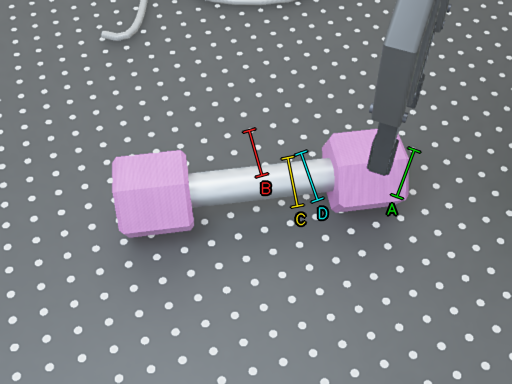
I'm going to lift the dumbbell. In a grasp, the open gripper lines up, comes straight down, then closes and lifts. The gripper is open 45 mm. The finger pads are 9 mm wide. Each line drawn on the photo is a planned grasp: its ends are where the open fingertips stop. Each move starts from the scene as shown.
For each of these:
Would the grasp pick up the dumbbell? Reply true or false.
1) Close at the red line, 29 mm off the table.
false
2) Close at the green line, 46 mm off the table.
false
